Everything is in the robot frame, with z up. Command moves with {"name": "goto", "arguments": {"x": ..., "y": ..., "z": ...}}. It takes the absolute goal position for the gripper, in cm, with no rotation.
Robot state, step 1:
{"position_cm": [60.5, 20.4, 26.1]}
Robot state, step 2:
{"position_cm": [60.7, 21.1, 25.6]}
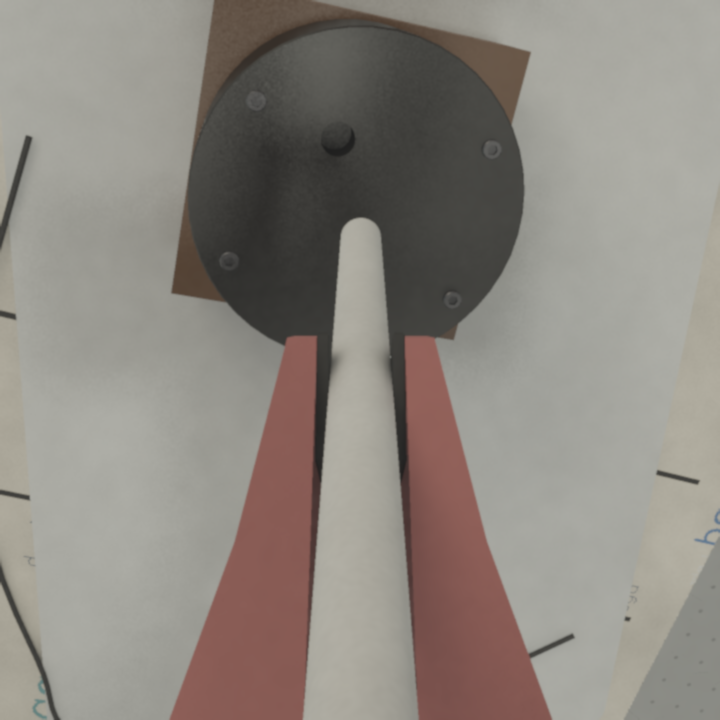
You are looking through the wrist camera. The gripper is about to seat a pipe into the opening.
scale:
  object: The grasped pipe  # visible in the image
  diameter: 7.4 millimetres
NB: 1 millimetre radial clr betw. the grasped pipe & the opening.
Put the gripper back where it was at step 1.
{"name": "goto", "arguments": {"x": 60.5, "y": 20.4, "z": 26.1}}
